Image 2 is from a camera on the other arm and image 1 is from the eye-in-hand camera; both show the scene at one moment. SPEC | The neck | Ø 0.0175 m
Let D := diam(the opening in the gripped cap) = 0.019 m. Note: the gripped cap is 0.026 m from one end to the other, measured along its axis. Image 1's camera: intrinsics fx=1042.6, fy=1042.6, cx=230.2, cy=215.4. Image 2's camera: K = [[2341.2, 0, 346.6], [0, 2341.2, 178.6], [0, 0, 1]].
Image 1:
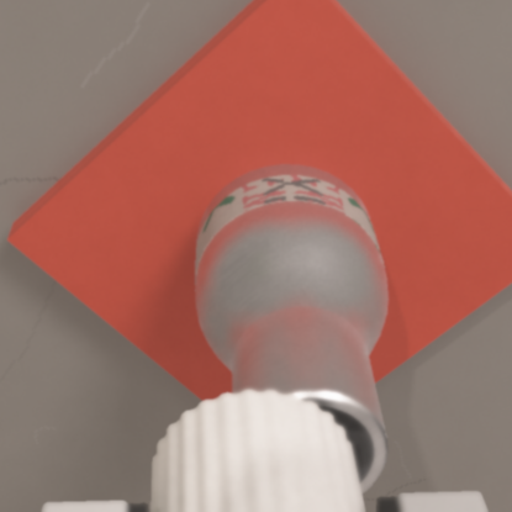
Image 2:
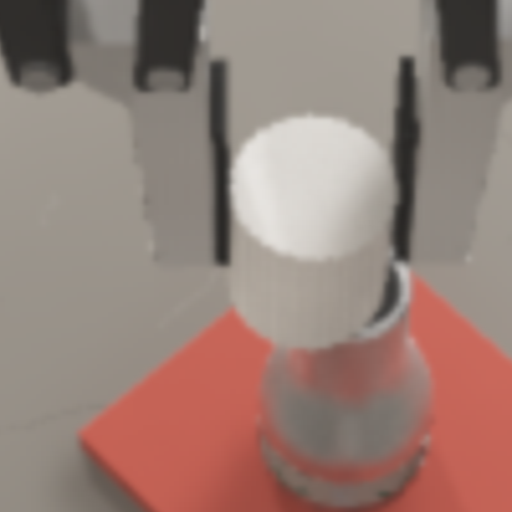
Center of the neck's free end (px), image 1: (311, 455)
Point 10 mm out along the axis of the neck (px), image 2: (354, 250)
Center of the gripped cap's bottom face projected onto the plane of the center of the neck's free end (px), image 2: (305, 287)
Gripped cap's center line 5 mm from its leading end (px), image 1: (256, 501)
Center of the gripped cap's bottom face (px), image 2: (305, 280)
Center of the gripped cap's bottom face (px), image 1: (253, 469)

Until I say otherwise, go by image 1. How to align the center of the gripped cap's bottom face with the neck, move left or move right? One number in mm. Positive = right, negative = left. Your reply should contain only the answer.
7

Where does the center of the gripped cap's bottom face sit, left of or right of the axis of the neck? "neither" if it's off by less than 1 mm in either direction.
Left
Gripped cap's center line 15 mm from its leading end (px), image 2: (310, 227)

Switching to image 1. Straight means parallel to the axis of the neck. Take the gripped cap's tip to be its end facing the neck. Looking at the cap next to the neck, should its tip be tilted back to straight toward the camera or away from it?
Its tip should be tilted back away from the camera.
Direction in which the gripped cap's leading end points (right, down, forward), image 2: [-0.06, 0.52, 0.85]
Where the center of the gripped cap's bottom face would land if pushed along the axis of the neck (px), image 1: (252, 457)
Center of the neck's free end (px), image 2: (352, 286)
